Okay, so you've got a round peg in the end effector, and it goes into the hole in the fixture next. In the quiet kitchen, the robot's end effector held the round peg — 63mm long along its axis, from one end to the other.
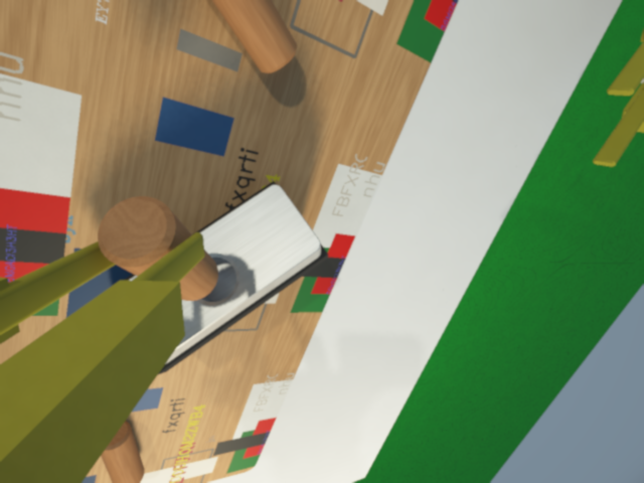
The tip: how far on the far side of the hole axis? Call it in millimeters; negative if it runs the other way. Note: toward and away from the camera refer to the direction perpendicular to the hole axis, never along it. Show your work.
Tip at (193, 276), hole at (213, 279)
Gap along the axis ≈ 23.8 mm
Pushed straight in, it lands at (209, 281)
Its miss has a component of 2.8 px further from the camera
Scale that way ≈ 1.85 px/mm
Offset = 2.8 / 1.85 = 1.5 mm
=> 1.5

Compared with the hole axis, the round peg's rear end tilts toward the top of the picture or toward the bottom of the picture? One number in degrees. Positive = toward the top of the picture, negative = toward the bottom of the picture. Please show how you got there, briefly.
Tip at (193, 276)
50 mm back along its center line: (151, 242)
If it were straight, that would be at (142, 261)
The difference has a component of 21.0 px toward the top of the picture
At about 3.02 px/mm, that's 21.0 / 3.02 = 7.0 mm
Its rear end leans asin(7.0 / 50) = 8° that way, so its tip points toward the bottom of the picture
=> 8

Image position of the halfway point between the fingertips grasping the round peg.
(162, 244)

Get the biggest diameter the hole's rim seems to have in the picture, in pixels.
47

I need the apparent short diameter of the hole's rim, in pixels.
44

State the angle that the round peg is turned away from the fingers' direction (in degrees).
35

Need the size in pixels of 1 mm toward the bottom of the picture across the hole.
1.9

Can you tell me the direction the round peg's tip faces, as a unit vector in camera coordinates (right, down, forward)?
[-0.04, 0.32, 0.95]
